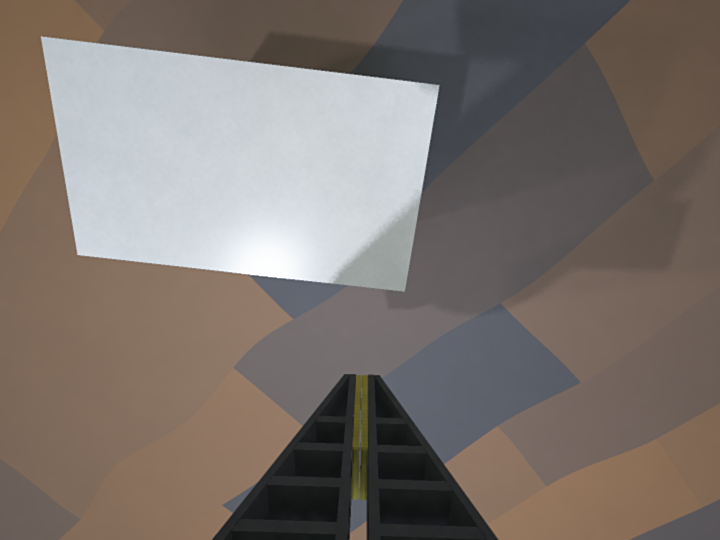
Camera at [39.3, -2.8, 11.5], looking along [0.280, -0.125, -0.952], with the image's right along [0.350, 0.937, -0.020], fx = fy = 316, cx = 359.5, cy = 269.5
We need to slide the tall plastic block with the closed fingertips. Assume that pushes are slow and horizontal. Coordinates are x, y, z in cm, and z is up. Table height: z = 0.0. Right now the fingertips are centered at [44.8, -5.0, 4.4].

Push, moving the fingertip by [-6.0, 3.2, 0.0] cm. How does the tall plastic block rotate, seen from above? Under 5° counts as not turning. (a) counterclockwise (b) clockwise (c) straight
a

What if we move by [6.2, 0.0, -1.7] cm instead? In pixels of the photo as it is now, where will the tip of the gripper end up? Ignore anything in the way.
[419, 492]

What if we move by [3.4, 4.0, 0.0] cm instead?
[533, 449]

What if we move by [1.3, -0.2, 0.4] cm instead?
[369, 446]

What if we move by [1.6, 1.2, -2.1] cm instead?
[410, 381]
